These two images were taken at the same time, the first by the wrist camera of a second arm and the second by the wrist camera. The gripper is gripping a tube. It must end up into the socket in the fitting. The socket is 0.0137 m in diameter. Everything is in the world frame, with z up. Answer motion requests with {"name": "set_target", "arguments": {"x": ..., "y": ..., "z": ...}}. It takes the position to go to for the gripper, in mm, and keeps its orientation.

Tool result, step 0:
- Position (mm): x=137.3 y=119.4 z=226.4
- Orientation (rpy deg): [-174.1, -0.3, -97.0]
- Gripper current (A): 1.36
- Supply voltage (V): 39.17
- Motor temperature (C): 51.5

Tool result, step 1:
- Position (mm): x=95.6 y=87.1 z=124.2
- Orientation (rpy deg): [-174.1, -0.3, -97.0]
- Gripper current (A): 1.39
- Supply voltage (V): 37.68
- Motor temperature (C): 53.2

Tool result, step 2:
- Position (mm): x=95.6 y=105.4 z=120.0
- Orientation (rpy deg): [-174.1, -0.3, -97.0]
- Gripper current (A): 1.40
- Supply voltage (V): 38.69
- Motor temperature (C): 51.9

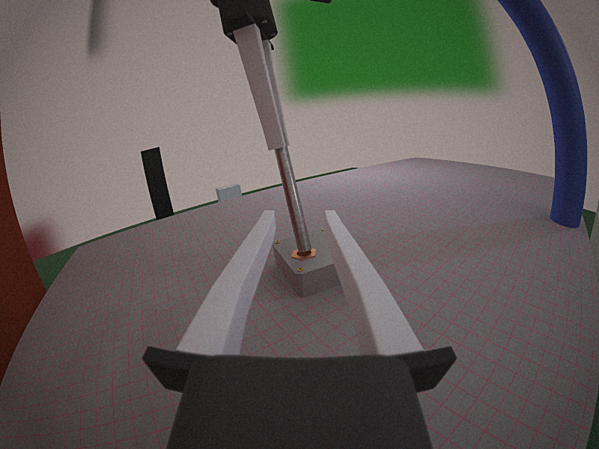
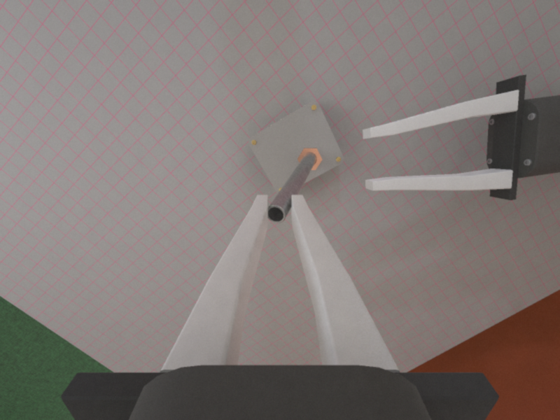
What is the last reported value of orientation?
[-174.1, -0.3, -97.0]
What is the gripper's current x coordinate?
95.6
